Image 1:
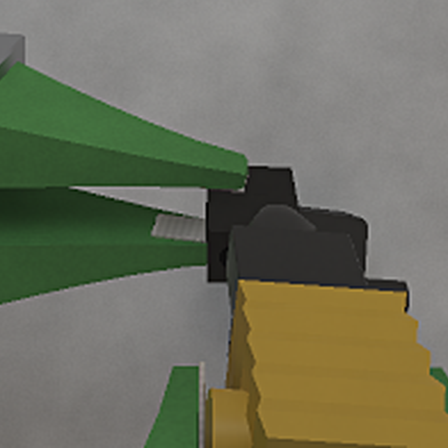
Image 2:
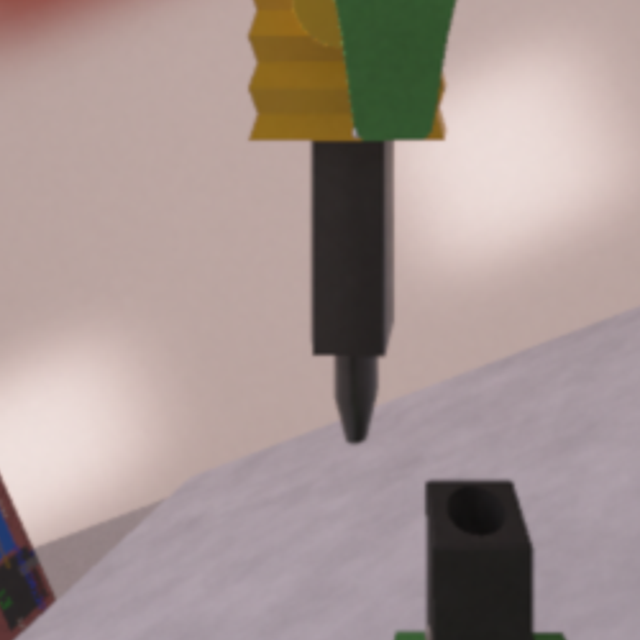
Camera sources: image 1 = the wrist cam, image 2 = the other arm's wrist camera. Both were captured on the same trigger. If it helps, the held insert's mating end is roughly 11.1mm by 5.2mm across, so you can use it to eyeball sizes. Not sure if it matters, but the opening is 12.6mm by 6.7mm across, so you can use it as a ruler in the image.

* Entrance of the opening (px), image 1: (254, 258)
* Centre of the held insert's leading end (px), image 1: (278, 211)
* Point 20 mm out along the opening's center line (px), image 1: (262, 331)
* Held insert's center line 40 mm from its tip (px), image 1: (318, 382)
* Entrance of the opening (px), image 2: (475, 509)
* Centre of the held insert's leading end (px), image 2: (356, 436)
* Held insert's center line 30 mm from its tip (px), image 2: (355, 181)
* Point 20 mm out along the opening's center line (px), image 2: (474, 339)
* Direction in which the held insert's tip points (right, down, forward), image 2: [0.00, 1.00, 0.03]
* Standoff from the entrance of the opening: 8 mm
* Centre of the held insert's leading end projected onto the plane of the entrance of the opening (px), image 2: (357, 498)
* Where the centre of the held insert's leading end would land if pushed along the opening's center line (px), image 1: (274, 188)
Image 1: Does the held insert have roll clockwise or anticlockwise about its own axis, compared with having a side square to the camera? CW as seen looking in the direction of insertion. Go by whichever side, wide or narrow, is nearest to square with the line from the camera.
Clockwise
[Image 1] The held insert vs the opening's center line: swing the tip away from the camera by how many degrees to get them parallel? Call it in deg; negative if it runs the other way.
+1
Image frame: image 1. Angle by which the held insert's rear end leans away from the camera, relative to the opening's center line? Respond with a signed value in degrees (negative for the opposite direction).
+1
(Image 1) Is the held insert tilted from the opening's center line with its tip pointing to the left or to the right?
Left
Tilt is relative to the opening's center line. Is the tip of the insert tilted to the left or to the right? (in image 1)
The tip is tilted to the left.
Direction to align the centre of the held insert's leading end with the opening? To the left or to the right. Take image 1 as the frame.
Left
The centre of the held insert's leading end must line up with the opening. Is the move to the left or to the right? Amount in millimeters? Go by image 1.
Left, 5 mm
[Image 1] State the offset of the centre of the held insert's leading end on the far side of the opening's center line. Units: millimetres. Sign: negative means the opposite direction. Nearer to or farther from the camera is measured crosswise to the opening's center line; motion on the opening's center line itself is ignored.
-13
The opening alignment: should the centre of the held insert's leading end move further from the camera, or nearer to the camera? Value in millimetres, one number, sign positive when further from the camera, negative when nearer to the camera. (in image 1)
+13
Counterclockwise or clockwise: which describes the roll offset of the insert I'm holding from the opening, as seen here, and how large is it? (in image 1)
Clockwise, 4°.
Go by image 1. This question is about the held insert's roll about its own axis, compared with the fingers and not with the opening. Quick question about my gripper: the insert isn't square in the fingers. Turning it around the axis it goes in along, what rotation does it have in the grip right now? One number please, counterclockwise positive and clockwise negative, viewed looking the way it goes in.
-7°
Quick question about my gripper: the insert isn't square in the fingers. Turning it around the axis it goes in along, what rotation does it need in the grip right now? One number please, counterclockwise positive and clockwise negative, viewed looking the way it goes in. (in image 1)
7°
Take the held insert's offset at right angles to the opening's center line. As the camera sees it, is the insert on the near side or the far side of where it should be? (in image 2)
the far side
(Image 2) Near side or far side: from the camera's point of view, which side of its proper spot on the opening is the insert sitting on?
Far side
